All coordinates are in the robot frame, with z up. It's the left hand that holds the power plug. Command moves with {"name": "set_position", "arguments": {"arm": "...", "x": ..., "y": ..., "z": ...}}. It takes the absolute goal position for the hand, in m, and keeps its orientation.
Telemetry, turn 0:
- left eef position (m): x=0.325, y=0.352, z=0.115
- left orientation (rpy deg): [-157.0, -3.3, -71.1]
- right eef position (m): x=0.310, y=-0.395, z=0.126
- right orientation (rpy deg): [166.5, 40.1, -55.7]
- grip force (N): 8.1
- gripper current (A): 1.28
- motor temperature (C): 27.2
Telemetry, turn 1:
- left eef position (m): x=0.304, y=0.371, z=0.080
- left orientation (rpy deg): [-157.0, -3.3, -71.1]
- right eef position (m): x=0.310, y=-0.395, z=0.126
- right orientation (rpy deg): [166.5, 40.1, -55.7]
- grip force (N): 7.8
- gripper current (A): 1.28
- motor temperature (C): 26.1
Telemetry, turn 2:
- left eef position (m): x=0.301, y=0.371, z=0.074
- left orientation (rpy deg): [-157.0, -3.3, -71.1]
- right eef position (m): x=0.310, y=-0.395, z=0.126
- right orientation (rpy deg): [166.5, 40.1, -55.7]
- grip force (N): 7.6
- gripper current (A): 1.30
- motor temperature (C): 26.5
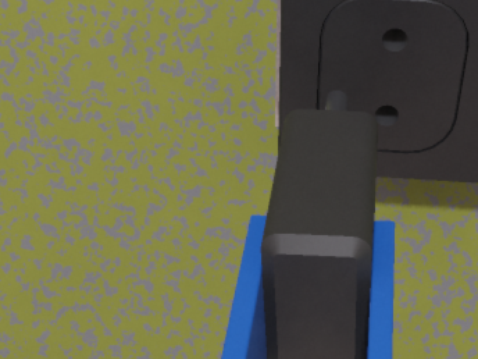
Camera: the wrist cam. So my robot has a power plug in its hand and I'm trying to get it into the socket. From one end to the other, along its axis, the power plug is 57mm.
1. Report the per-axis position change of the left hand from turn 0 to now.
x=-0.024, y=0.019, z=-0.041
